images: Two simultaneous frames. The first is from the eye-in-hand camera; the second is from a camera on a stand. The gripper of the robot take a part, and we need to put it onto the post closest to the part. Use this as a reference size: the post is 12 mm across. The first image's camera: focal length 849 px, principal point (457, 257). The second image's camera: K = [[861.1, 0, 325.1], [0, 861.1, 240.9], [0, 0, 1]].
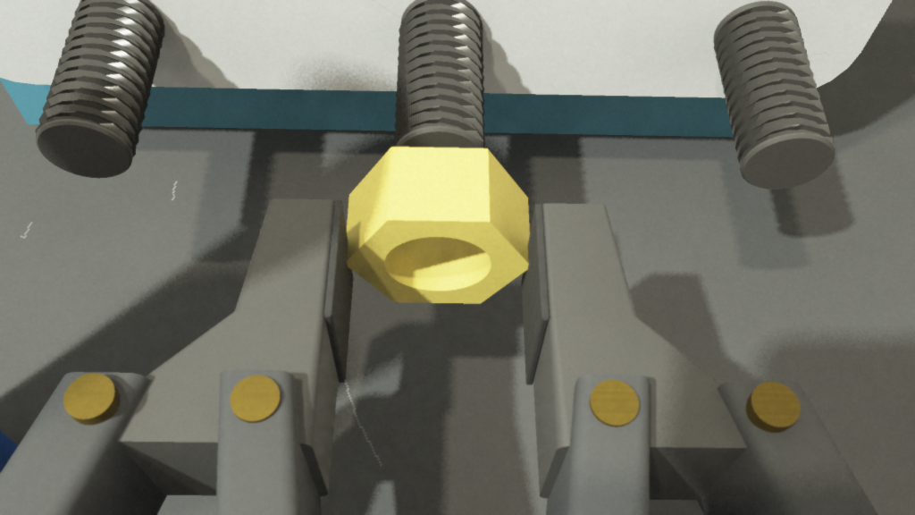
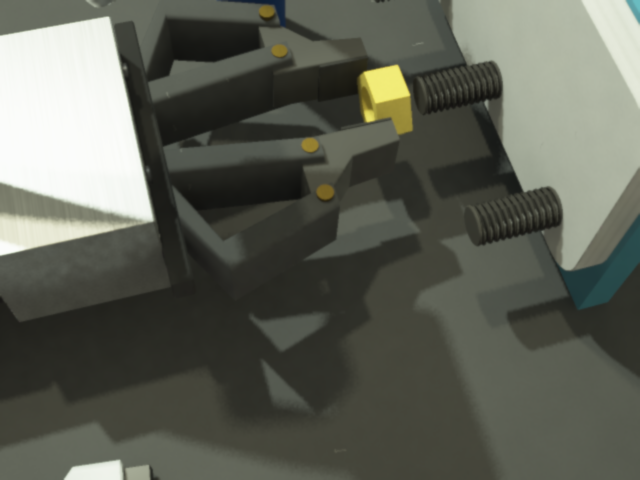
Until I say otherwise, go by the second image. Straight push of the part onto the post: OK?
Yes. It's lined up and straight, so slide it straight on.
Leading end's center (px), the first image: (438, 194)
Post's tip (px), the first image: (439, 158)
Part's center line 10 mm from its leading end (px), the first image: (437, 263)
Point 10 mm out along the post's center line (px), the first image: (438, 224)
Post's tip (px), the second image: (418, 96)
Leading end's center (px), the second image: (401, 100)
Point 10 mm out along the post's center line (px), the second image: (386, 103)
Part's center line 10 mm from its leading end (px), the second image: (368, 107)
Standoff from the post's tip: 6 mm
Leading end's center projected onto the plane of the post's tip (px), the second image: (418, 96)
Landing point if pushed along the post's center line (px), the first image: (439, 158)
